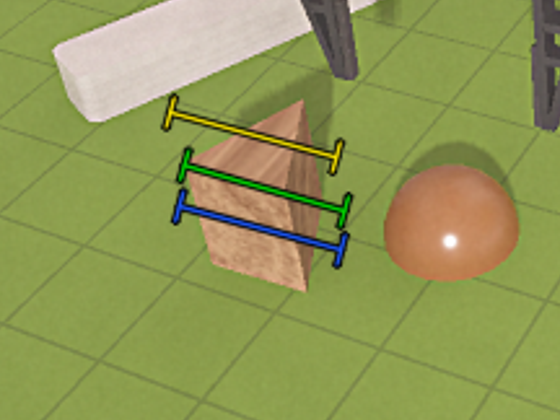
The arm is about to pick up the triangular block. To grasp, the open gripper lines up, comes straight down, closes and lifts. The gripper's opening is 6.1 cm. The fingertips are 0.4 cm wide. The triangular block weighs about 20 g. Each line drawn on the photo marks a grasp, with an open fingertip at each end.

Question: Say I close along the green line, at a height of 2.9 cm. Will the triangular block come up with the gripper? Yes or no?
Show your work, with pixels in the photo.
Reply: Open fingertips: [184, 165] and [344, 211]
Way in: clear.
The fingers overlap it by 1.6 cm from their tips.
Width at the pads: 2.6 cm
Once gripped, the pads press on it about 25° from head-on.
Weight: about 20 g
Center of mass: [270, 201], 0.1 cm horizontally from the middle of where it's gripped
The pads can hold that.
Answer: Yes
